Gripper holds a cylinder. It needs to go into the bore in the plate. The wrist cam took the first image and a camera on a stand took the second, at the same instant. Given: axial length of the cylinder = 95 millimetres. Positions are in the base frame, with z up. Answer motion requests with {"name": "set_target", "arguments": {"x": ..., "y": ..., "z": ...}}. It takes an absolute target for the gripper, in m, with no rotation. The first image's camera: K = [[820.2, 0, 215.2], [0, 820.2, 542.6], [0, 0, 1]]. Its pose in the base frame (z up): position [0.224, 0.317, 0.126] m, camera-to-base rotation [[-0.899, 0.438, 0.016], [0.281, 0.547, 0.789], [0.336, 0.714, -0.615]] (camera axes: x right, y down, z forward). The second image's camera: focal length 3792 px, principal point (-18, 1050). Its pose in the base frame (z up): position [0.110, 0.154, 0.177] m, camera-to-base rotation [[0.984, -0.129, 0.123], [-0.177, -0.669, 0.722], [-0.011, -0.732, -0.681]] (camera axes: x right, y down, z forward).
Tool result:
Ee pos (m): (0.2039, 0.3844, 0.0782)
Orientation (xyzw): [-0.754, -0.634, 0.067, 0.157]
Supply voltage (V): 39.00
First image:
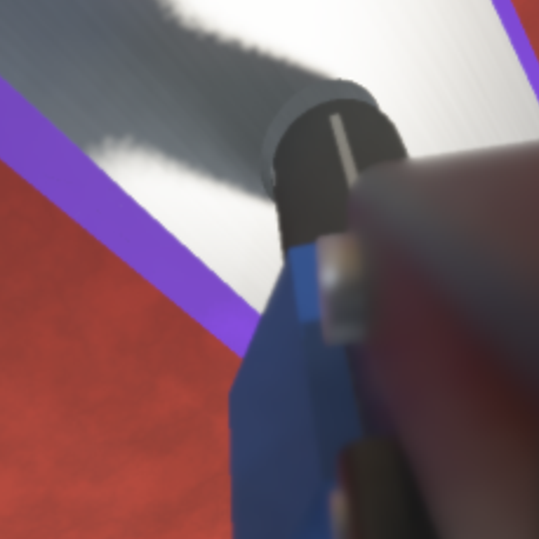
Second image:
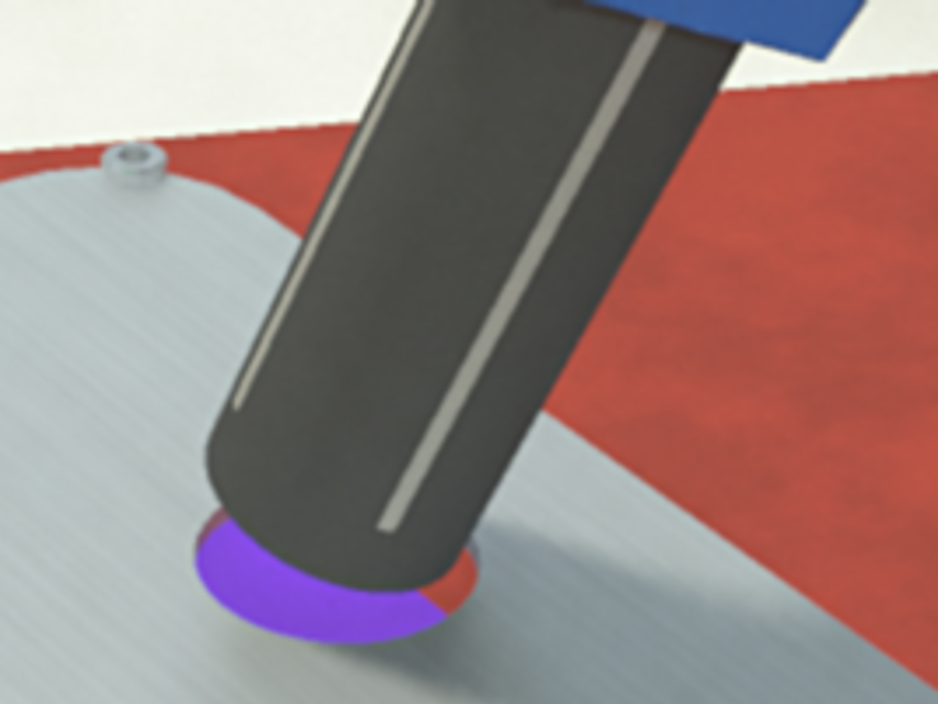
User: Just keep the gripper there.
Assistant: {"name": "set_target", "arguments": {"x": 0.2039, "y": 0.3844, "z": 0.0782}}
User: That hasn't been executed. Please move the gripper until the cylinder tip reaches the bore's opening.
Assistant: {"name": "set_target", "arguments": {"x": 0.2041, "y": 0.3834, "z": 0.0729}}
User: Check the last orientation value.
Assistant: [-0.754, -0.634, 0.067, 0.157]
